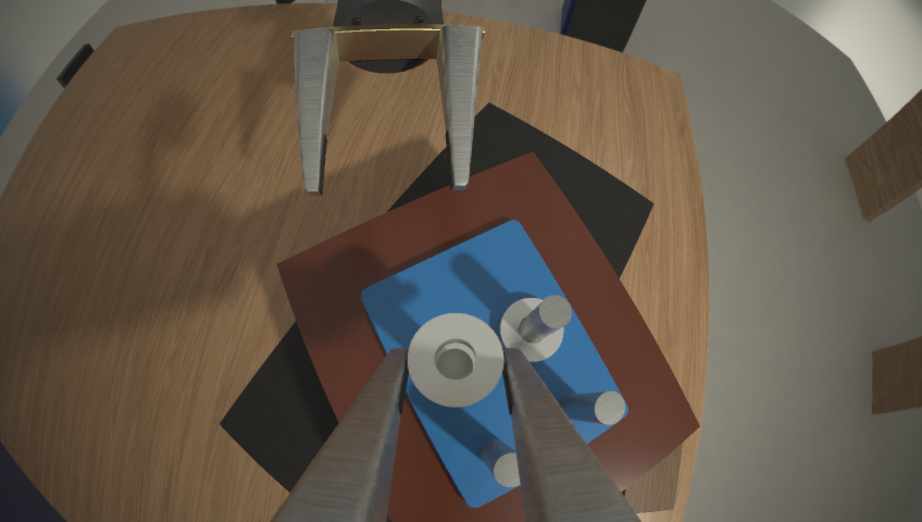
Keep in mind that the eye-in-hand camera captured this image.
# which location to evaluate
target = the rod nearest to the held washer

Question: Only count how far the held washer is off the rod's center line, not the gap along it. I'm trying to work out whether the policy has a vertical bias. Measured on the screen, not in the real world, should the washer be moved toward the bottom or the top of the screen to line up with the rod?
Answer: Bottom
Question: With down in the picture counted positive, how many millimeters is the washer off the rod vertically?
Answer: -1.0 mm
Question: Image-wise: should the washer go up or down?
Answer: Down
